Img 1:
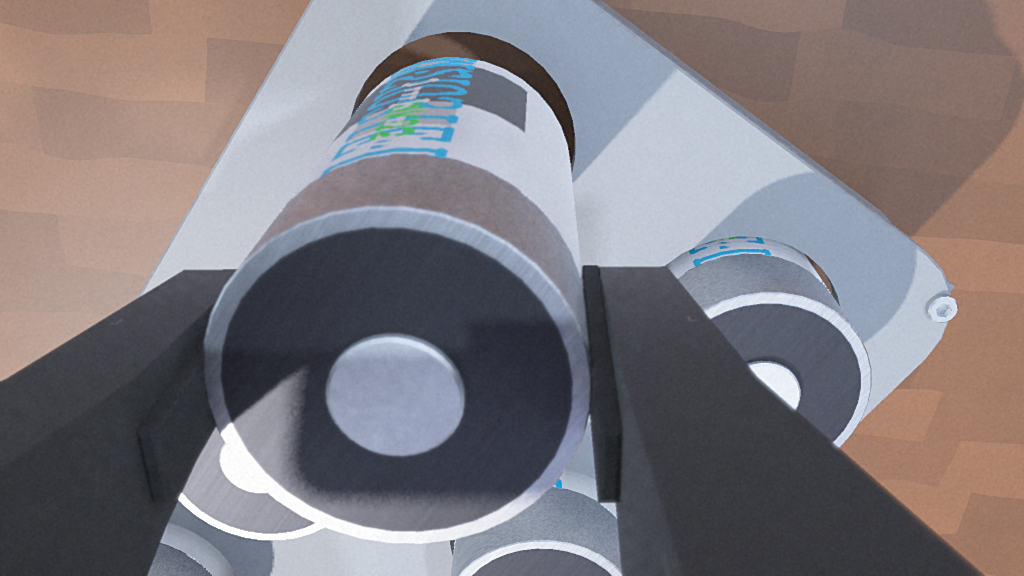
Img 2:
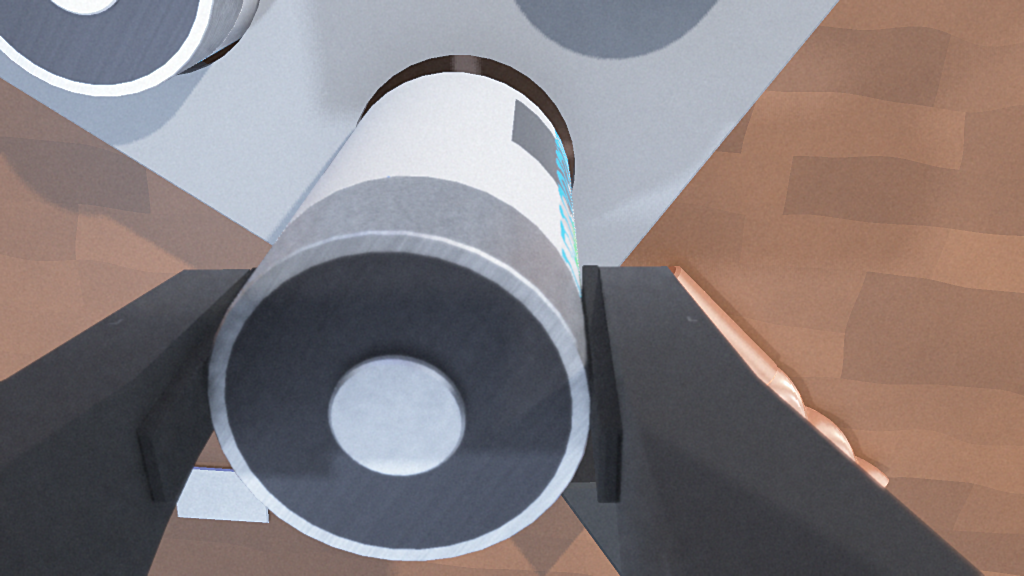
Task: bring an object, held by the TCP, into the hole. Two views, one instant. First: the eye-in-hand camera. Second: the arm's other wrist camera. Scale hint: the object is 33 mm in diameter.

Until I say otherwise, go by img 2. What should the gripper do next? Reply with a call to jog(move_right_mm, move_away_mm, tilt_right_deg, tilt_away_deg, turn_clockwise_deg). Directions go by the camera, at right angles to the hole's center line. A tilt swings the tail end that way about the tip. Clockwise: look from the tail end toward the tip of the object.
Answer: jog(0.2, 0.6, 0, 0, 0)
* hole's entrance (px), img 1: [461, 148]
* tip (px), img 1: [456, 172]
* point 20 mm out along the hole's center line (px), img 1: [450, 190]
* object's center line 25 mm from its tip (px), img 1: [439, 235]
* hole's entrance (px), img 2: [462, 169]
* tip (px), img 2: [457, 185]
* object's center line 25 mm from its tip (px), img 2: [440, 251]
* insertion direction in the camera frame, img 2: [0.03, -0.42, 0.91]
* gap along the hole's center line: 10.1 mm
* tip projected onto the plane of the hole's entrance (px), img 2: [462, 165]
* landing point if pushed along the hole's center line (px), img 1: [462, 152]
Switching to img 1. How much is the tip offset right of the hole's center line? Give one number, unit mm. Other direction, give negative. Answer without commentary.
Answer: 0.2
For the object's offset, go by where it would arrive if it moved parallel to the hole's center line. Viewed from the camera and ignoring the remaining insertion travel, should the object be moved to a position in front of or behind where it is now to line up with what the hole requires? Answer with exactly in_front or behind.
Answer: in_front
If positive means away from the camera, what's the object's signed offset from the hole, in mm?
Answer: +0.6 mm
